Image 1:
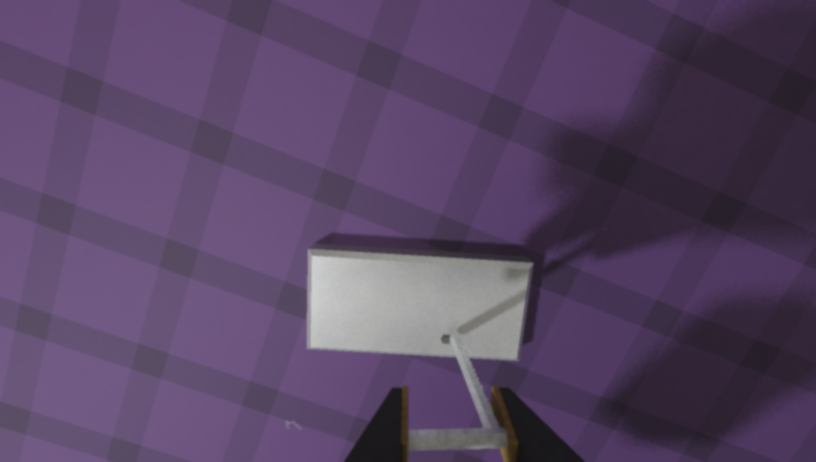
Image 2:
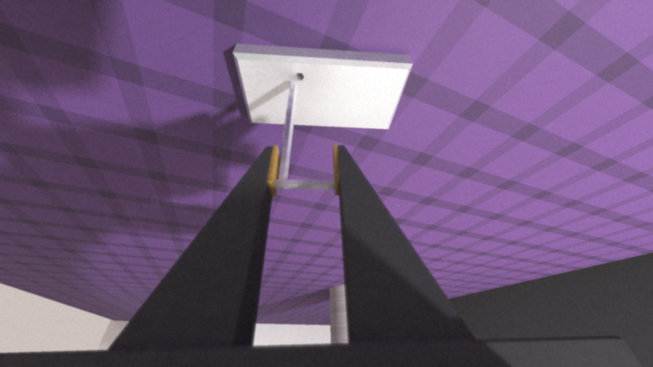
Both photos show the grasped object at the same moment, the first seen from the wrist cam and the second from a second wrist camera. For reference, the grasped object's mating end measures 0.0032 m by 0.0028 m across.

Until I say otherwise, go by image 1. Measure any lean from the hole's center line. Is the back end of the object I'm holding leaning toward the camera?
Yes.
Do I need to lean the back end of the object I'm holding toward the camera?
No.
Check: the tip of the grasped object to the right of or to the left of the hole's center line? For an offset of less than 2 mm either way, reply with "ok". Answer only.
Right
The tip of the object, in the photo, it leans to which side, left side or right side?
left
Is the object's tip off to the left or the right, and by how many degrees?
The left, 3°
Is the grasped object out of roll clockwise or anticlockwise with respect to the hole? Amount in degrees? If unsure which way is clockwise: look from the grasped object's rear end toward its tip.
Anticlockwise, 4°
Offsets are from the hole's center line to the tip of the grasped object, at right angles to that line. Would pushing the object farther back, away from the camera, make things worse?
No
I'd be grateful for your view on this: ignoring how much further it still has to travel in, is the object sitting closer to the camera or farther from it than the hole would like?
closer
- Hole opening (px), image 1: (446, 339)
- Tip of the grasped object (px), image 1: (454, 338)
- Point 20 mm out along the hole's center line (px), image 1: (455, 377)
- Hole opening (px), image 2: (299, 76)
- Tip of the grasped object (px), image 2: (293, 84)
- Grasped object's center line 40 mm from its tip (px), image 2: (283, 169)
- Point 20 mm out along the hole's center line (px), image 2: (296, 108)
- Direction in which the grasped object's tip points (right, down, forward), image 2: [0.01, -0.87, 0.49]
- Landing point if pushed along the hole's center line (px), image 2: (294, 80)
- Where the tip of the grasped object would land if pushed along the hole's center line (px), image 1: (453, 334)
